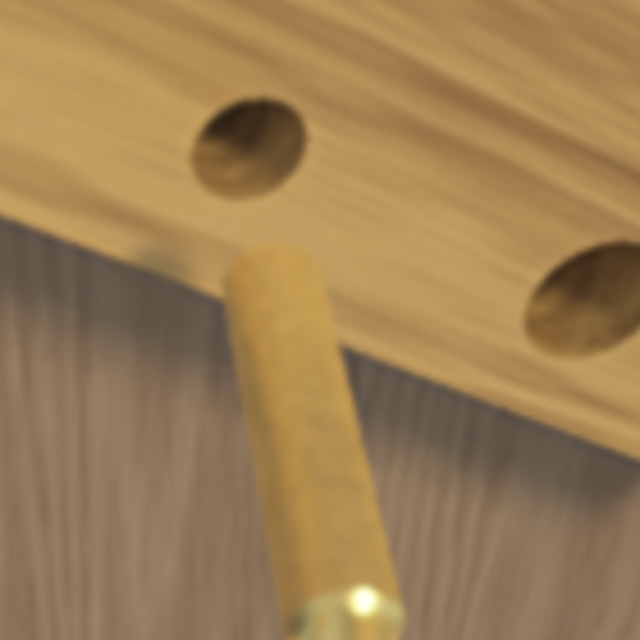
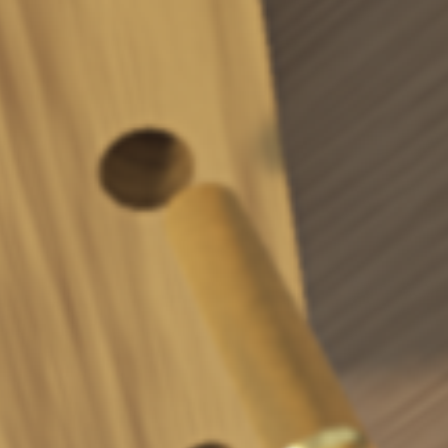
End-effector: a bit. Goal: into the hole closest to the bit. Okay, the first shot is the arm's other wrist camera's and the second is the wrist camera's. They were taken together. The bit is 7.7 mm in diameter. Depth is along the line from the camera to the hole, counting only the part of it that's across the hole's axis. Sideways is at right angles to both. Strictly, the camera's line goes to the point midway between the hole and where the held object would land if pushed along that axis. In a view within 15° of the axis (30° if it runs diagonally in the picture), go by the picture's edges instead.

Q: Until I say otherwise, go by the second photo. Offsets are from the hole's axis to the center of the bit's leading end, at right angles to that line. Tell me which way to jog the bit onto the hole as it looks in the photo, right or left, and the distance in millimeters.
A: Left, 4 millimeters
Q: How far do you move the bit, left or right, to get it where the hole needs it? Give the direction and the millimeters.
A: 4 mm left
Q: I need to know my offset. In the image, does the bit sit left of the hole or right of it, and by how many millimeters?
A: Right of it, 4 mm
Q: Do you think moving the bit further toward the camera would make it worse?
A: Yes
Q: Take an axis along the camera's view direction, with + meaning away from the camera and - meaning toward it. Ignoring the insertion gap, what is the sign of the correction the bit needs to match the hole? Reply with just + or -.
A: +
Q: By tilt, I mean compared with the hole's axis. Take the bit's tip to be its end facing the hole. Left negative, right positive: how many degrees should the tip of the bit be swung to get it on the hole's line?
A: 8°
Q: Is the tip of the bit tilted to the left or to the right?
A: The tip is tilted to the left.
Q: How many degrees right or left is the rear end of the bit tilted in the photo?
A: 8° right.
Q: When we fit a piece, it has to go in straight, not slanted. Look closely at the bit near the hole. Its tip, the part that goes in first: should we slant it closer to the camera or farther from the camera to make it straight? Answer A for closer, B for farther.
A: B
